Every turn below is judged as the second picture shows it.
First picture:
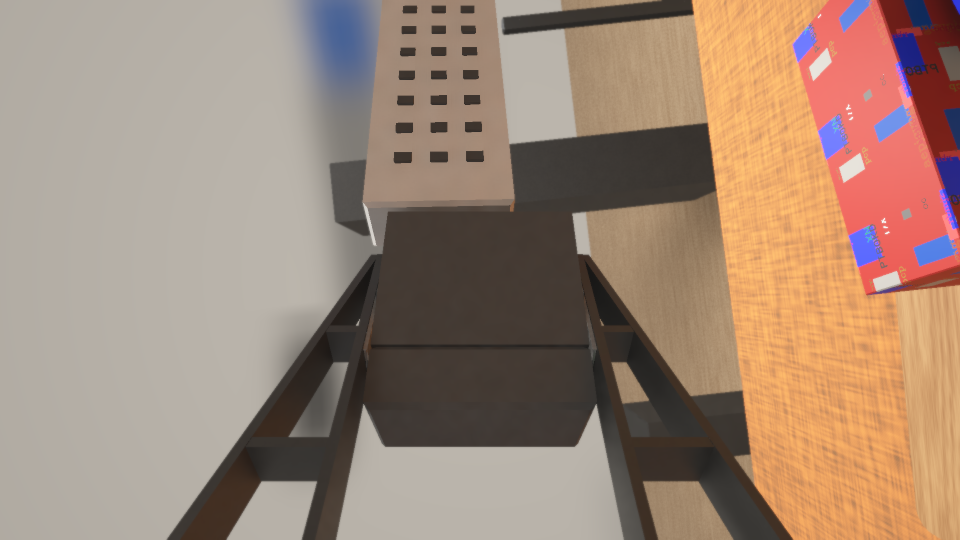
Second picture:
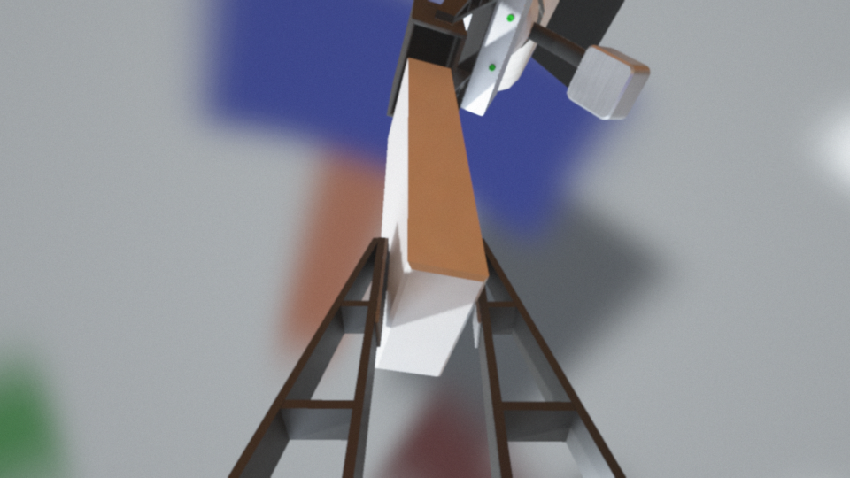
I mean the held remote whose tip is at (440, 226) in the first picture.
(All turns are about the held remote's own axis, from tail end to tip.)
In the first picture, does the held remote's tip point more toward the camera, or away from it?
Toward

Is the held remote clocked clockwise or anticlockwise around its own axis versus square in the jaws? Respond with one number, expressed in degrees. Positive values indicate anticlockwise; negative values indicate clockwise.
-15
